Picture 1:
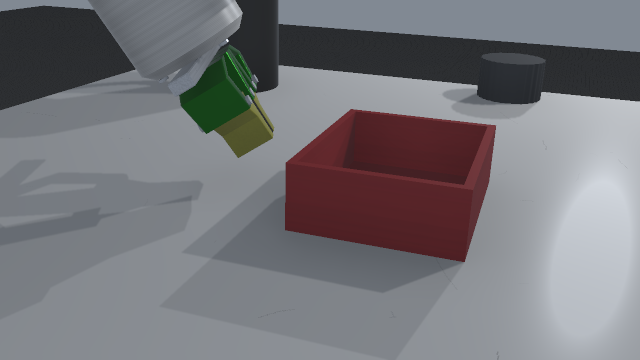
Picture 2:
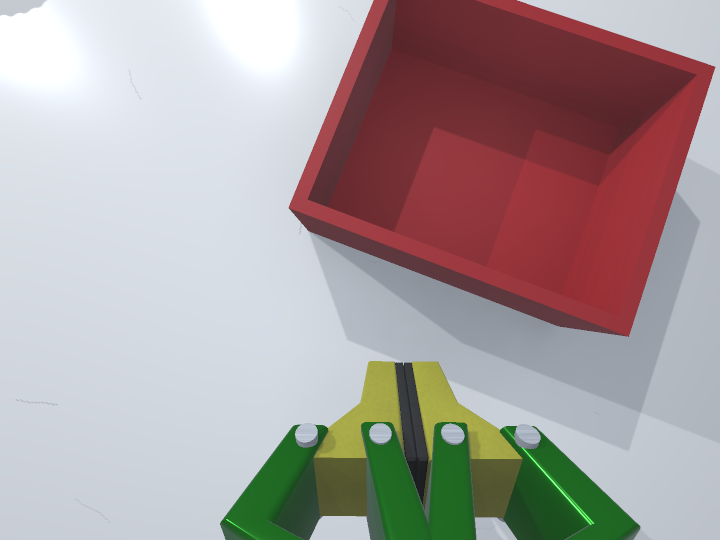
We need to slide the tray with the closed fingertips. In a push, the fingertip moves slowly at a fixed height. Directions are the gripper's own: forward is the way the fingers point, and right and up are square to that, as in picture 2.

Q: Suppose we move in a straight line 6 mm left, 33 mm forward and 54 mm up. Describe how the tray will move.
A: It slides, and turns clockwise by about 25° (seen from above).

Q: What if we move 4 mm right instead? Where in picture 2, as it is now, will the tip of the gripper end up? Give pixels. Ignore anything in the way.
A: (416, 389)

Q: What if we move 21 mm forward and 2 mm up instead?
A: (396, 337)
